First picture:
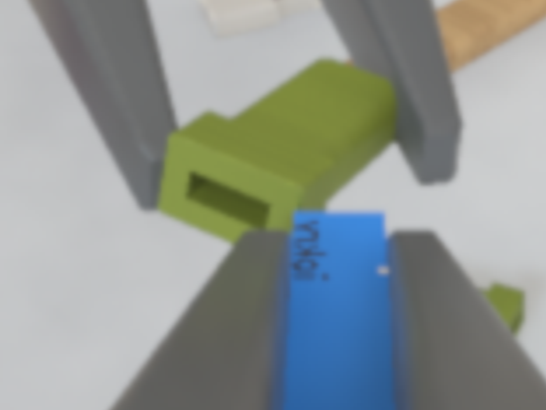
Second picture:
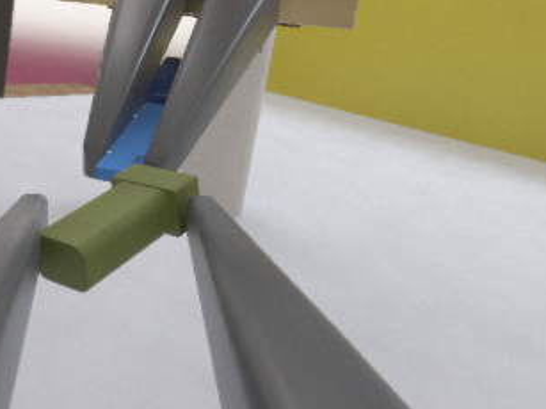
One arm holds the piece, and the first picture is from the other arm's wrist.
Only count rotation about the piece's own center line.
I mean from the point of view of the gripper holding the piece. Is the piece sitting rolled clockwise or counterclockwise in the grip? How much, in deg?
counterclockwise, 10 degrees
